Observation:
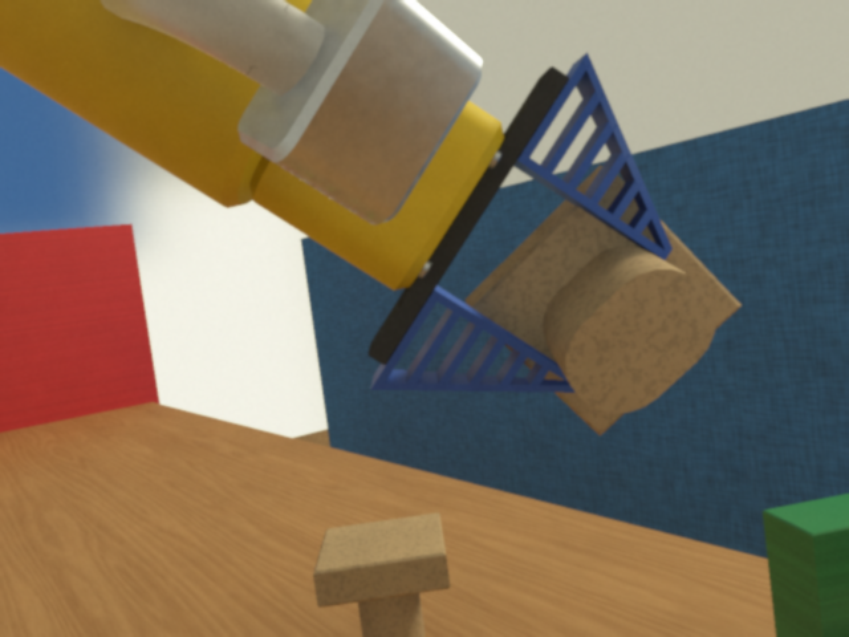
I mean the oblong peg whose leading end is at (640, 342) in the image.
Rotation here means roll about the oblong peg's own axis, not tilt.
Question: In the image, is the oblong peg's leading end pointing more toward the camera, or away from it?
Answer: toward
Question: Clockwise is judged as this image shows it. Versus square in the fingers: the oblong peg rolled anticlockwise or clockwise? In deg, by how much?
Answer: clockwise, 11 degrees
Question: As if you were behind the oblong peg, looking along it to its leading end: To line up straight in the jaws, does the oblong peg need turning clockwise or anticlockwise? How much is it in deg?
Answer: clockwise, 11 degrees
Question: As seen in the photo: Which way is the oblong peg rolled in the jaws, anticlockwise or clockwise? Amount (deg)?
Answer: clockwise, 11 degrees
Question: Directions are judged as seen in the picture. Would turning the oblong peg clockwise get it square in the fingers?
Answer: no
